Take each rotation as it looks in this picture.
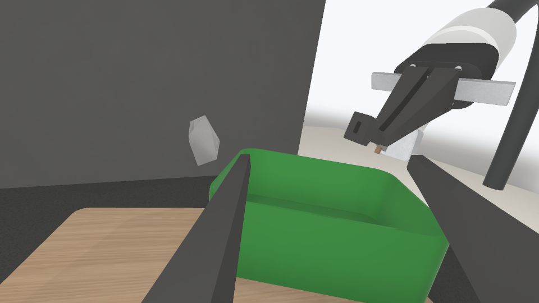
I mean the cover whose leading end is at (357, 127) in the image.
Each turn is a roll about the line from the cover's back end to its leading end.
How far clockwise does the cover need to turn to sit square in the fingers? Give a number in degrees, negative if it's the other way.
-4.2
